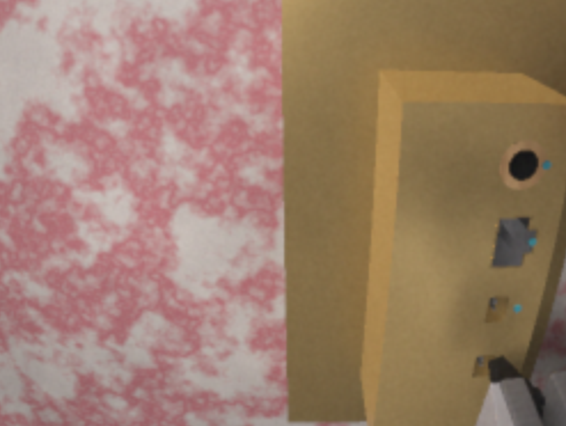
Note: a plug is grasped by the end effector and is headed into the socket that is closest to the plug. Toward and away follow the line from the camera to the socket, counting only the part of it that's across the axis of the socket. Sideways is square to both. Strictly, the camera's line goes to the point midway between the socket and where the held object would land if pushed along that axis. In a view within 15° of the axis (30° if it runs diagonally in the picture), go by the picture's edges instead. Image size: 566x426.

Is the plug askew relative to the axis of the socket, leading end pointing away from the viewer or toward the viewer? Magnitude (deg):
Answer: Can't tell exactly from this view: probably between 10 deg toward and 19 deg away. I'd look again from closer, or from another side.
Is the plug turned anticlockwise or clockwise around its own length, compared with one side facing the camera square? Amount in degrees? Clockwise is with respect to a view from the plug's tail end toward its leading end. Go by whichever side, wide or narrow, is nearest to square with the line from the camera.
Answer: Can't tell exactly from this view: probably between 33 deg clockwise and 2 deg clockwise. A closer look or another angle would help.
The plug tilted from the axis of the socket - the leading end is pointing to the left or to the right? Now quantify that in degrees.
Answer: Unclear from this view: probably between 19 deg left and 10 deg right. I'd look again from closer, or from another side.
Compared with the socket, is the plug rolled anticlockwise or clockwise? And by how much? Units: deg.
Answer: Can't tell exactly from this view: somewhere between 14 deg clockwise and 17 deg anticlockwise. A closer look or another angle would help.
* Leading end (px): (496, 368)
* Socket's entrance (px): (483, 366)
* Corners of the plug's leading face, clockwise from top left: (487, 360), (502, 354), (504, 375), (489, 381)
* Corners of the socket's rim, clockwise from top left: (476, 356), (495, 354), (489, 375), (471, 377)
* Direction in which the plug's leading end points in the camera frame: [-0.13, -0.11, 0.99]
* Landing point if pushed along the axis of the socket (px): (493, 363)
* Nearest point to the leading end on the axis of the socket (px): (485, 371)
